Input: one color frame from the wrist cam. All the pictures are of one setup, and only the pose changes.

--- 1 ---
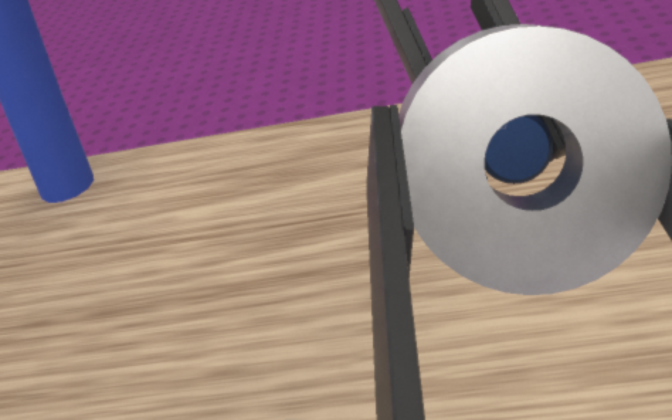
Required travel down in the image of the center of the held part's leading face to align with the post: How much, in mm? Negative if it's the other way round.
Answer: 0
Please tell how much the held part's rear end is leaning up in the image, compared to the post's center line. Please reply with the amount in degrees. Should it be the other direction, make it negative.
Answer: 0
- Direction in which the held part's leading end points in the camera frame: [0.04, -0.08, 1.00]

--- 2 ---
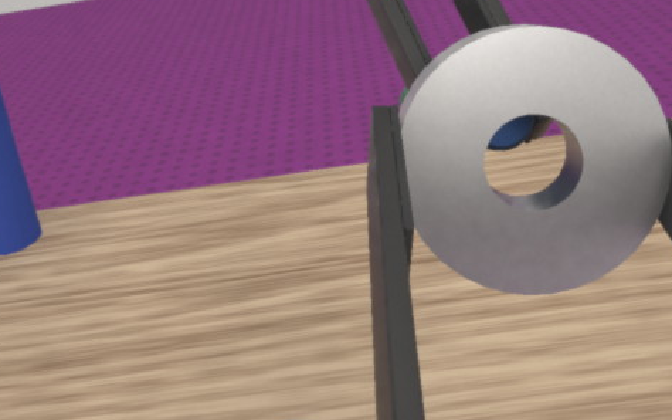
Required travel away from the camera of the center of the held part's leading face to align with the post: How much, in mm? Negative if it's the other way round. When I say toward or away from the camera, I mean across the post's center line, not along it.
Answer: -2
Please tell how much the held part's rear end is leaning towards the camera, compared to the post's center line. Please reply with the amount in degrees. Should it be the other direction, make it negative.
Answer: 2
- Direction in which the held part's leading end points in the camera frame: [0.04, -0.08, 1.00]

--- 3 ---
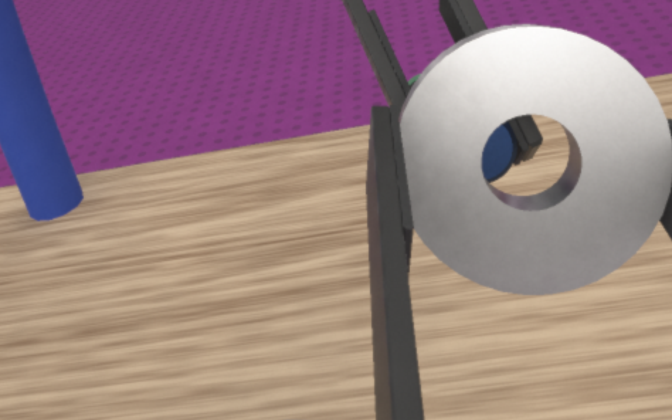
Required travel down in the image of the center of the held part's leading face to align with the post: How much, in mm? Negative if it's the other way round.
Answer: 0
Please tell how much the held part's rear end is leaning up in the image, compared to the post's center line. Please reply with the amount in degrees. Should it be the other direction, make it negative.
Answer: -2
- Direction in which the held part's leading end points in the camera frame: [0.12, -0.08, 0.99]

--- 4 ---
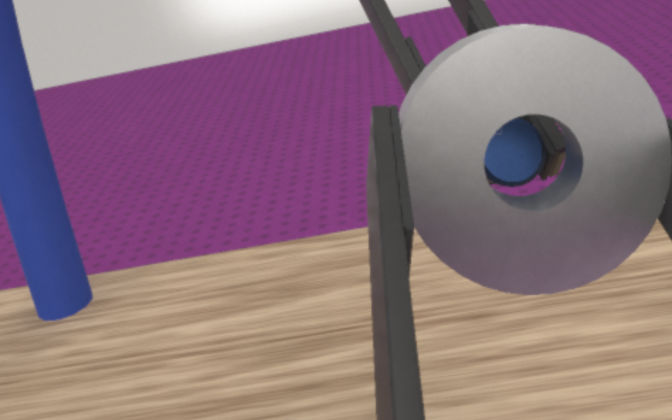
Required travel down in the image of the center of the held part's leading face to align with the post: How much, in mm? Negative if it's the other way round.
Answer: 0
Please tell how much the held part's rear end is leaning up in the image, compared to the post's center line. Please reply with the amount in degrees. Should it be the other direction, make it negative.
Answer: -11
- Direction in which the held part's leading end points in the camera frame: [0.04, -0.08, 1.00]

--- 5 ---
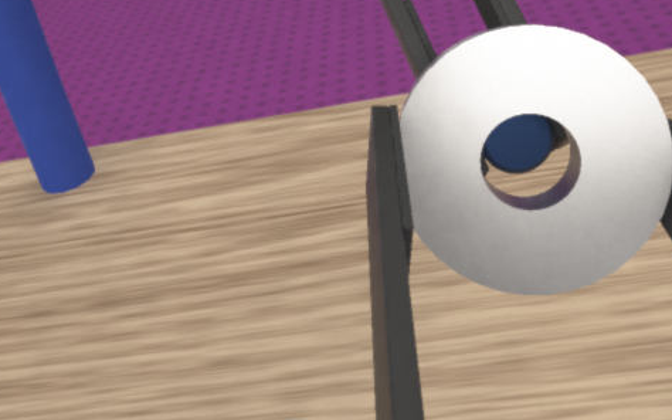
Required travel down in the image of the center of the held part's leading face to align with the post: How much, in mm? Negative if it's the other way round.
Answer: -2
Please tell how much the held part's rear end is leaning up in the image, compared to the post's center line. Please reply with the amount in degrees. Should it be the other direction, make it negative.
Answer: 2
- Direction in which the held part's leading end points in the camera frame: [0.14, -0.06, 0.99]

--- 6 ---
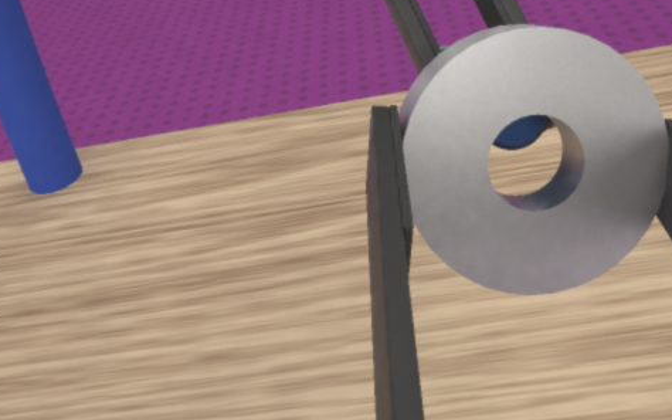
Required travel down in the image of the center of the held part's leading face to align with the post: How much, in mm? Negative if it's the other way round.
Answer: -5
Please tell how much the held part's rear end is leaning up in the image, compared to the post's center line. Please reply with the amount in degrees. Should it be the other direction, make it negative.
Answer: 0
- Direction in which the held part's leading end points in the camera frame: [-0.05, -0.09, 0.99]

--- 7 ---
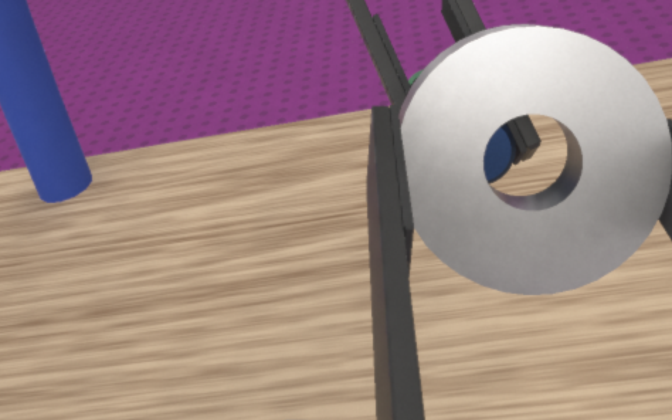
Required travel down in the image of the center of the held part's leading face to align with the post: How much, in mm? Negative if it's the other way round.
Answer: 2
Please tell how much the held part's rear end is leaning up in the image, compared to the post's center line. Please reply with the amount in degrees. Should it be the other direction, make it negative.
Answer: 0
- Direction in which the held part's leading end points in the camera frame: [0.07, -0.08, 0.99]

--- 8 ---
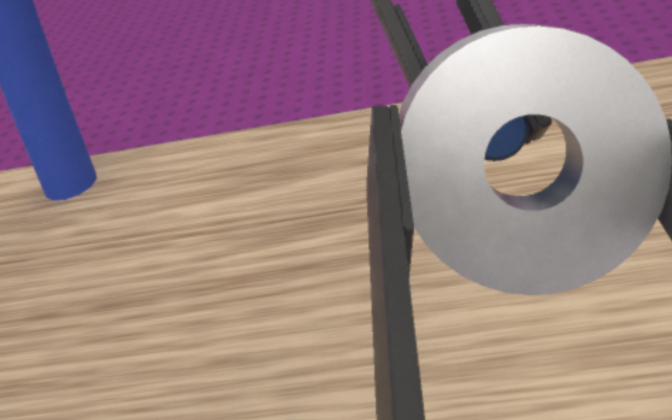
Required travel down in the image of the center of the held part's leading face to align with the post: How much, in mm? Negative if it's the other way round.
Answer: -1
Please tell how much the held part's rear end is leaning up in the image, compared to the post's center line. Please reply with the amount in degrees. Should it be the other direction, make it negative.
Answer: 0
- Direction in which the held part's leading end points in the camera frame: [0.04, -0.08, 1.00]
